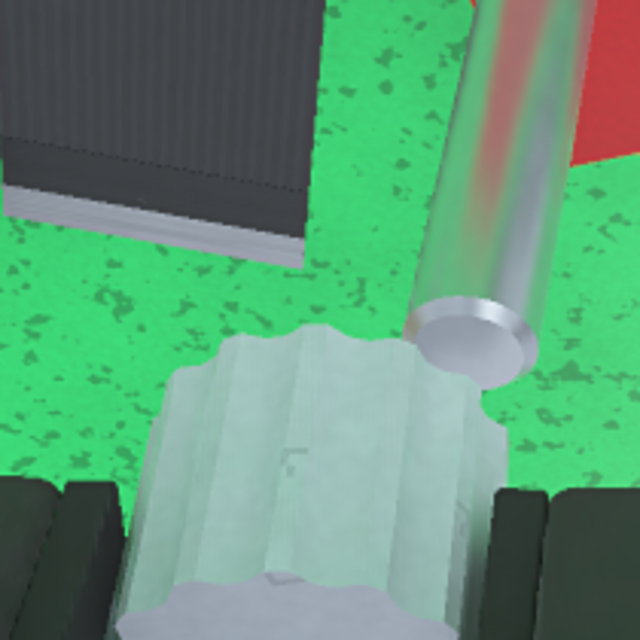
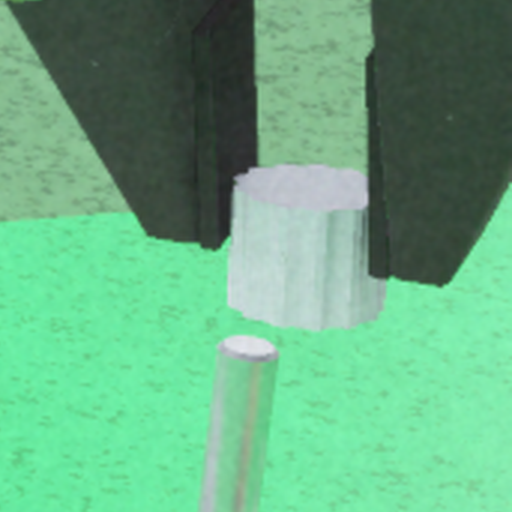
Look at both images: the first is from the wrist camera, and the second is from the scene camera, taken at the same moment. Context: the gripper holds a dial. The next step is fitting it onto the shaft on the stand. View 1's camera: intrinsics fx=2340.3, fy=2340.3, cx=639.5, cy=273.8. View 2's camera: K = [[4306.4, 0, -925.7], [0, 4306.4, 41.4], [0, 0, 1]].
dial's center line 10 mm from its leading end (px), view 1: (305, 626)
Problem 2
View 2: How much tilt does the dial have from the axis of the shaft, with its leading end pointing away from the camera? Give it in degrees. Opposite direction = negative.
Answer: -1
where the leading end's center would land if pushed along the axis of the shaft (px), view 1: (356, 345)
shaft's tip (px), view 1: (468, 353)
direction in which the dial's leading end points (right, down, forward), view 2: [0.02, 0.96, 0.28]
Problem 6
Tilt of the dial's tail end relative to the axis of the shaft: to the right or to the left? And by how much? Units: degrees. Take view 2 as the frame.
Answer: 4° left
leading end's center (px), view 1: (332, 444)
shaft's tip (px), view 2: (249, 345)
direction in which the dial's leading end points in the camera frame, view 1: [0.02, -0.72, 0.69]
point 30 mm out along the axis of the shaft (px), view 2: (283, 80)
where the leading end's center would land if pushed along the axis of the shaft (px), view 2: (297, 357)
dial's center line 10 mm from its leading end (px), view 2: (310, 214)
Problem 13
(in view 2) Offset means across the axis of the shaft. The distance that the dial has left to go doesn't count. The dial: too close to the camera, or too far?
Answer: Too close
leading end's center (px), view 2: (304, 304)
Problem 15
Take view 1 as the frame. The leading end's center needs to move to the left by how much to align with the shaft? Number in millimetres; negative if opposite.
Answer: -5.2
